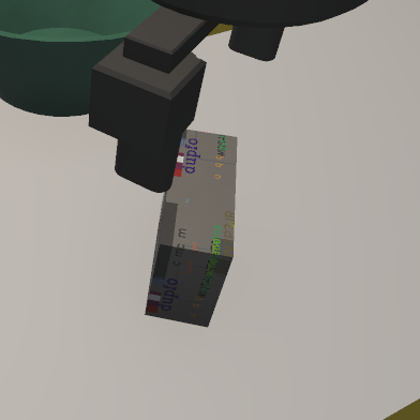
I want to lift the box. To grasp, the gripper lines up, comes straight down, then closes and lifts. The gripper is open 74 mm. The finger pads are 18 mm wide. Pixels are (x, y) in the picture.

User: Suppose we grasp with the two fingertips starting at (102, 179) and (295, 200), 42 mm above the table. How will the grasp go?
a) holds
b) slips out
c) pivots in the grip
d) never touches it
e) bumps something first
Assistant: a
